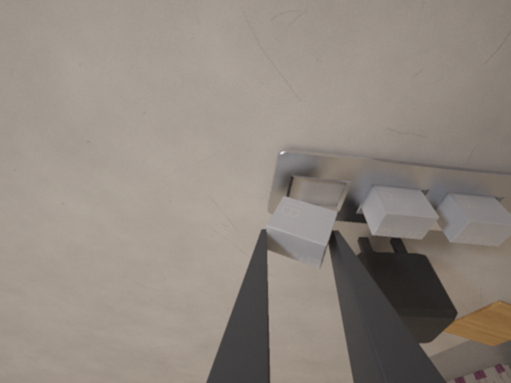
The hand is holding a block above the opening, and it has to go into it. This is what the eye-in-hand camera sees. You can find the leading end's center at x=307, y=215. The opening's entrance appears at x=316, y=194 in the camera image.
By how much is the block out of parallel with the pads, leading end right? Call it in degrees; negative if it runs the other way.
23
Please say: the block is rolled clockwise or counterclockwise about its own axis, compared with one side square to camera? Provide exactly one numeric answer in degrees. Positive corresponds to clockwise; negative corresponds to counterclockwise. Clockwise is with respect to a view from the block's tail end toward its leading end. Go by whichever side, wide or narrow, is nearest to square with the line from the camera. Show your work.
Across its leading end, its midline runs from x=283, y=208 to x=333, y=223
Square to the camera, that would run from x=284, y=205 to x=332, y=226
So it's rolled about 10° counterclockwise
Answer: -10
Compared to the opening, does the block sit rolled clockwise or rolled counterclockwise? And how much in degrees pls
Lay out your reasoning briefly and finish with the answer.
Across its leading end, its midline runs from x=283, y=208 to x=333, y=223
Matched to the opening, that would run from x=283, y=206 to x=332, y=225
So it's rolled about 6° counterclockwise
Answer: counterclockwise, 6°
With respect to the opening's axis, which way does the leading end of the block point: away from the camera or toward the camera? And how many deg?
away, 8°
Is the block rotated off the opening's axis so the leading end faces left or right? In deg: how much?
right, 22°
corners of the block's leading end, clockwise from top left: x=284, y=196, x=336, y=211, x=330, y=234, x=282, y=218
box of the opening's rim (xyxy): [287, 178, 347, 208]
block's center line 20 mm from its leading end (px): x=295, y=242
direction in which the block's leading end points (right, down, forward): [0.41, -0.58, 0.70]
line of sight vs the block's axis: 44°
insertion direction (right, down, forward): [0.02, -0.65, 0.76]
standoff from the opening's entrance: 15.7 mm
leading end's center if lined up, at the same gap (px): x=321, y=214
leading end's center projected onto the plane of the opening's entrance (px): x=304, y=195
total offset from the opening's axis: 6.9 mm
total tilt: 23°
